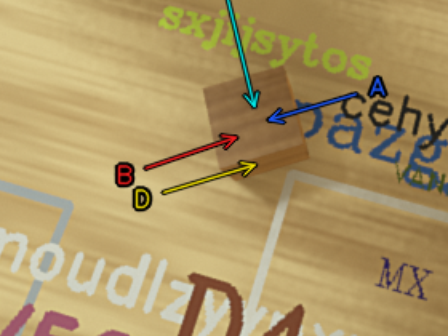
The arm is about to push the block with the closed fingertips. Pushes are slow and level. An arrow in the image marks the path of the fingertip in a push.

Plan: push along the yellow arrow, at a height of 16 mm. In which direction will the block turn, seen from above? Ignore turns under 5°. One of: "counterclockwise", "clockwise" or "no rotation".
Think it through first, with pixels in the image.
The push goes from (163, 192) to (254, 165).
In the image, it goes mostly right.
The center of mass is at (258, 124).
The push's line passes below the center of mass.
Pushing right, below the center of mass, turns it counterclockwise.
Answer: counterclockwise
